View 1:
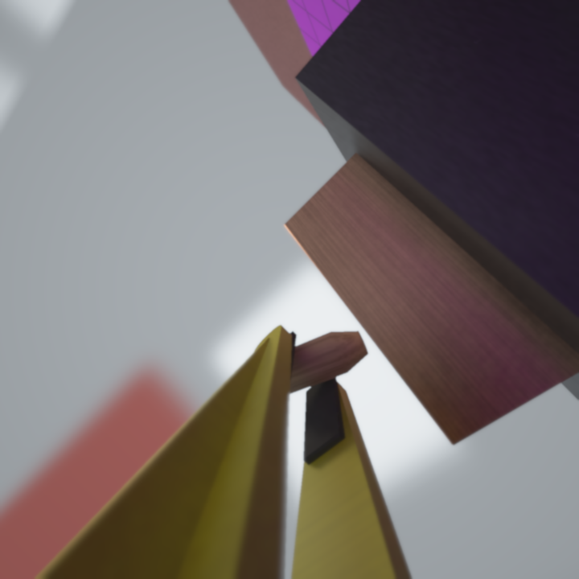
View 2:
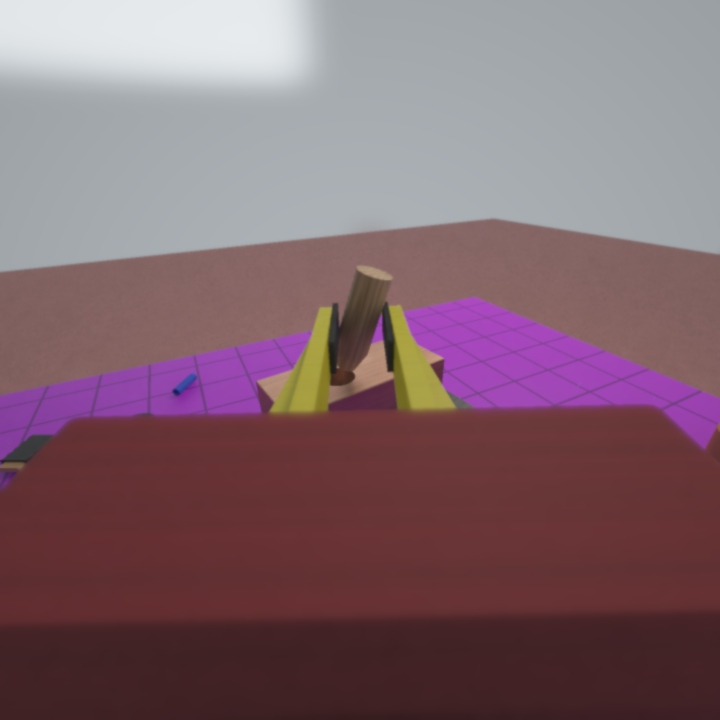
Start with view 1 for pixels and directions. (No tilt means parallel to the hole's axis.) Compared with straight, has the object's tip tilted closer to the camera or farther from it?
Farther from the camera.

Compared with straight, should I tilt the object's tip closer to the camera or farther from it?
Closer to the camera.

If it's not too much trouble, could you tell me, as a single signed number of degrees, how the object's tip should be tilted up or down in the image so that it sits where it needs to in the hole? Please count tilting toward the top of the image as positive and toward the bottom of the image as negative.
+15°

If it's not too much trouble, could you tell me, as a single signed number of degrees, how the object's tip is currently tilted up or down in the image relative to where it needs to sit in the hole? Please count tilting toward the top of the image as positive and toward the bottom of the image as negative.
-15°

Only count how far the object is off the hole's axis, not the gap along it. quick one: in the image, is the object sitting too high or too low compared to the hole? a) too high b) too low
a

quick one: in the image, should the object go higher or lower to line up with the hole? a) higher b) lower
b

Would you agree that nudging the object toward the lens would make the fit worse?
Yes

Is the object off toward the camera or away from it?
toward
